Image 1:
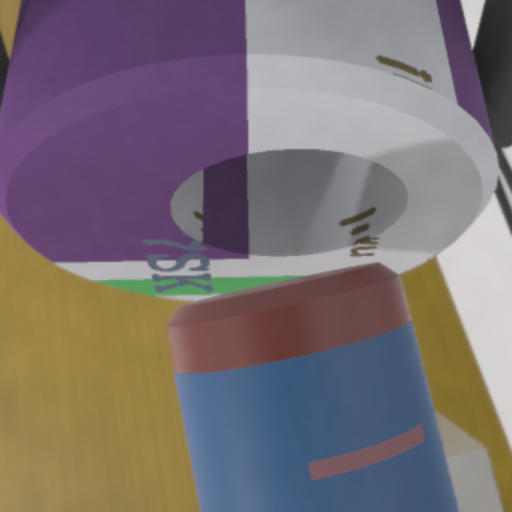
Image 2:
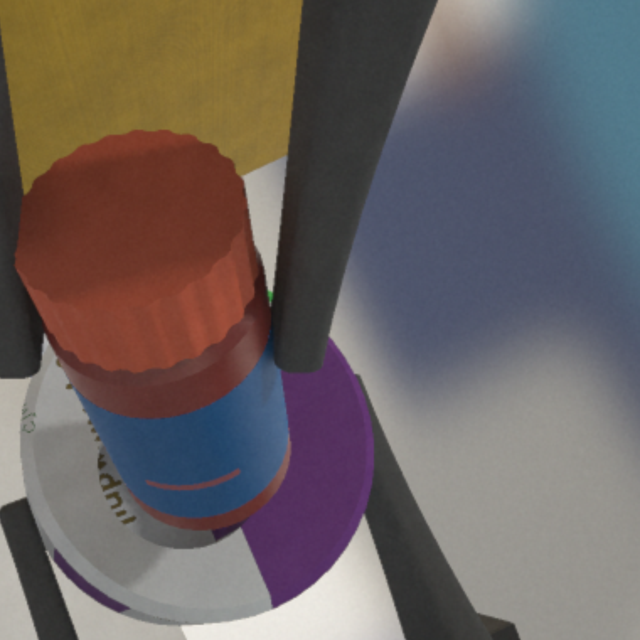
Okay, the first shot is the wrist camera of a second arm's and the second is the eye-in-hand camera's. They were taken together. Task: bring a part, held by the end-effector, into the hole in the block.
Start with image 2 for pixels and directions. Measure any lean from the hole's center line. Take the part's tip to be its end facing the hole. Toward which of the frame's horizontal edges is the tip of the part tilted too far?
Toward the bottom edge
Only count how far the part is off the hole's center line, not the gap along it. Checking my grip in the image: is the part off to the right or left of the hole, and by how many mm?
Right, 2.4 mm
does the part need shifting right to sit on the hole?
no
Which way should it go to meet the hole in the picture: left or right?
Left
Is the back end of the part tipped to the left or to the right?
left
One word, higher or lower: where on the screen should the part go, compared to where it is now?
higher
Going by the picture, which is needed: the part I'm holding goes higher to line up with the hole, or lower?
higher
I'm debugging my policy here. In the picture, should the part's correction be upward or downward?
Upward
